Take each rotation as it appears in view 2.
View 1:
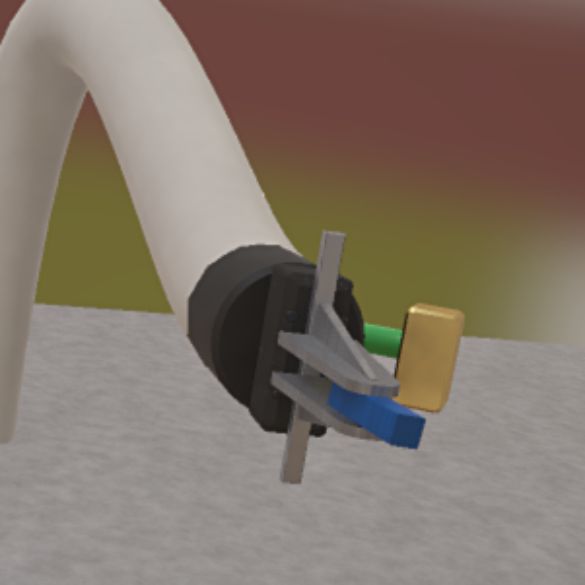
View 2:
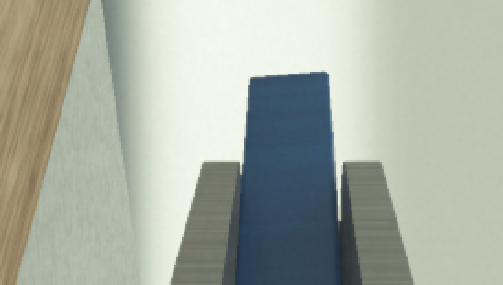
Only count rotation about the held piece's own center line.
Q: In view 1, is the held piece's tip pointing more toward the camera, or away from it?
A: Toward
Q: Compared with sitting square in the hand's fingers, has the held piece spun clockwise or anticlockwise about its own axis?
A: Anticlockwise
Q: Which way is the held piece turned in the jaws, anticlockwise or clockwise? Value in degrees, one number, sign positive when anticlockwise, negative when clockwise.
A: 5
